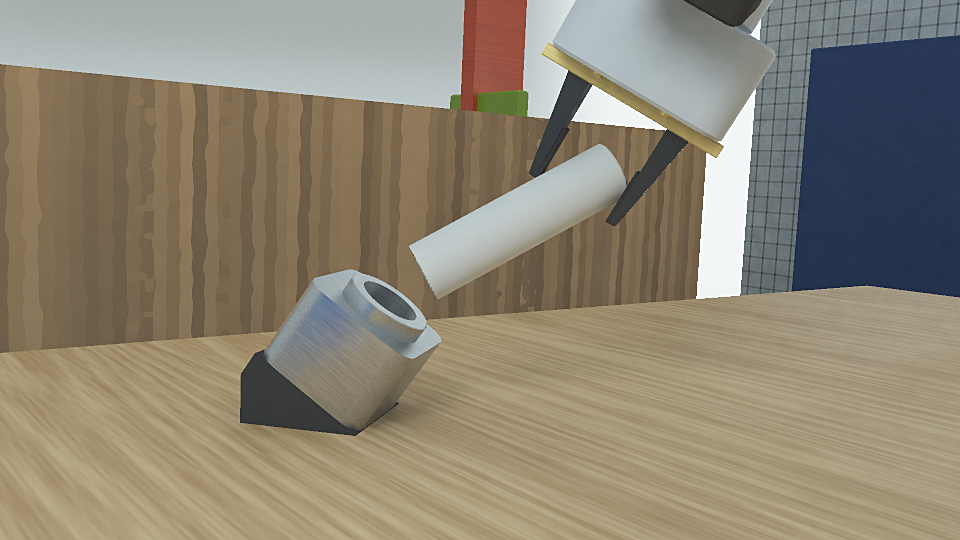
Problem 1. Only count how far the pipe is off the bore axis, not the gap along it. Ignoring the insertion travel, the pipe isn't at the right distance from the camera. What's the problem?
It's too far from the camera.
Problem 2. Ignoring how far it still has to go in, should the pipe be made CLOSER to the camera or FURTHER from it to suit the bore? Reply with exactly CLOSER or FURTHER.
CLOSER
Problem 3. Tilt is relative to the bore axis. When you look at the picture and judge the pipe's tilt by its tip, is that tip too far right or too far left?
The tip is too far left.
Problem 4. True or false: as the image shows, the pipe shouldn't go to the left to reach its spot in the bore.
False
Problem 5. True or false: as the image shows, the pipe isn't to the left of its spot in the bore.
True
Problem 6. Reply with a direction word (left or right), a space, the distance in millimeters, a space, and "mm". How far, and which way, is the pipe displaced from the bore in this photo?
right 4.9 mm
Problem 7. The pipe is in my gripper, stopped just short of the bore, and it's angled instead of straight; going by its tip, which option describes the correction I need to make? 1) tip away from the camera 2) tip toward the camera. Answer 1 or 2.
1
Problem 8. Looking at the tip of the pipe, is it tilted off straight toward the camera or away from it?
Toward
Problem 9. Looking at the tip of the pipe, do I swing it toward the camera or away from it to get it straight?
Away
